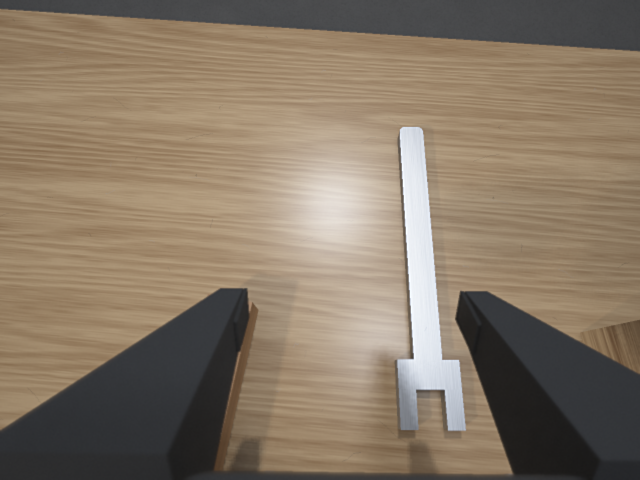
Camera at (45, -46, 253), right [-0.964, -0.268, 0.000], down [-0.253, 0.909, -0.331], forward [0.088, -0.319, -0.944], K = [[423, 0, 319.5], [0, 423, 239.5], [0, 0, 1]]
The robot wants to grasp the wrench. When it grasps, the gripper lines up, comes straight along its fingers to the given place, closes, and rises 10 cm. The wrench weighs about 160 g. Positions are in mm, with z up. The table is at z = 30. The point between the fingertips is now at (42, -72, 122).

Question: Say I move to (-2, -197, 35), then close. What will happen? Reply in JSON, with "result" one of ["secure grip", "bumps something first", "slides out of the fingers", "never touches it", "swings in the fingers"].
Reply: {"result": "bumps something first"}

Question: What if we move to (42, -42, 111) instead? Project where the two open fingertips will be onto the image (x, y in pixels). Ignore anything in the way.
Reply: (223, 400) and (430, 402)

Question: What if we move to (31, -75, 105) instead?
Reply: (289, 314) and (474, 316)

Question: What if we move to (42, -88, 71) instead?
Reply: (278, 290) and (427, 292)

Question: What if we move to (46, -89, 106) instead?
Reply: (259, 264) and (440, 266)
